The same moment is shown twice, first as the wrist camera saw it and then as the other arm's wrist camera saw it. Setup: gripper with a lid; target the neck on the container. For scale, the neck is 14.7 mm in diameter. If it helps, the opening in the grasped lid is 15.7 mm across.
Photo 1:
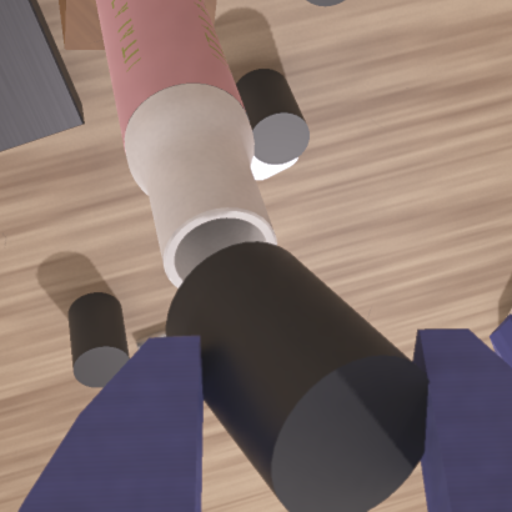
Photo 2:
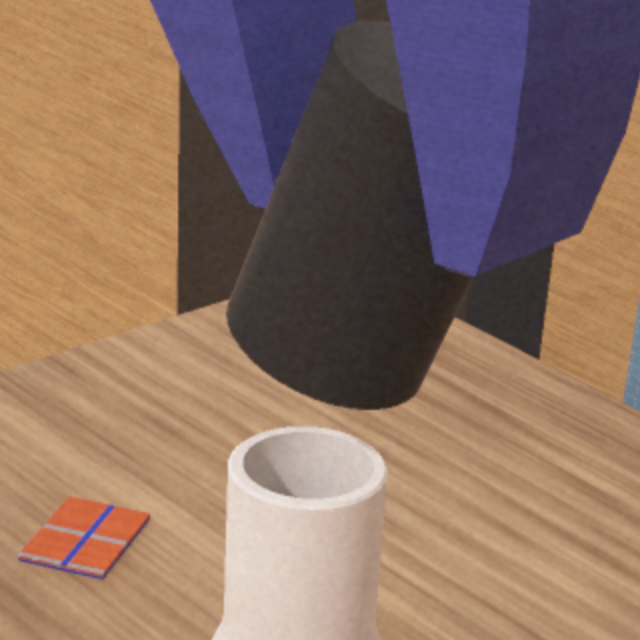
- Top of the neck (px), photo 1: [221, 255]
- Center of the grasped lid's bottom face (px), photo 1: [238, 312]
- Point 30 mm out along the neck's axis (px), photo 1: [273, 437]
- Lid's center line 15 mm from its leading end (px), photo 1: [299, 378]
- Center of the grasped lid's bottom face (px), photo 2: [324, 345]
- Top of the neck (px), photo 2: [308, 464]
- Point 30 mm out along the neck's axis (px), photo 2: [325, 153]
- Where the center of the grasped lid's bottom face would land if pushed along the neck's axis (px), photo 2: [317, 461]
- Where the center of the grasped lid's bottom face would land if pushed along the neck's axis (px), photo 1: [220, 248]
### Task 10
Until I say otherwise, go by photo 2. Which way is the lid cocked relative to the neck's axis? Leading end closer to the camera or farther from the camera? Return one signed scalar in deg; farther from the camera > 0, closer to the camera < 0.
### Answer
6
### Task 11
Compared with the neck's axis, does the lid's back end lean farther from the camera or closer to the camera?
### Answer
Closer
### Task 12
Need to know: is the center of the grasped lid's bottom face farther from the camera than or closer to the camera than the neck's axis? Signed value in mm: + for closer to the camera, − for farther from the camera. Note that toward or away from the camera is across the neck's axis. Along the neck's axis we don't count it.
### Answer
-1
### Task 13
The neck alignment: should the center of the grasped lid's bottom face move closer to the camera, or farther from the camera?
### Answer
Closer
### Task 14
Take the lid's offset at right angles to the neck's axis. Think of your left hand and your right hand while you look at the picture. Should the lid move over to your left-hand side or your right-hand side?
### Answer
It should move over to the left-hand side.
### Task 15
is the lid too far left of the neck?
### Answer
no
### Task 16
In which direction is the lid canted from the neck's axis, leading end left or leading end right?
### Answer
Left
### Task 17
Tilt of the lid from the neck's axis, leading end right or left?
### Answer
Left
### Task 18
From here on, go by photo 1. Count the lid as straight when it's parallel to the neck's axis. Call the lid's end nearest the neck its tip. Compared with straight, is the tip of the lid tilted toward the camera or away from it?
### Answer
The tip is tilted 9° away from the camera.
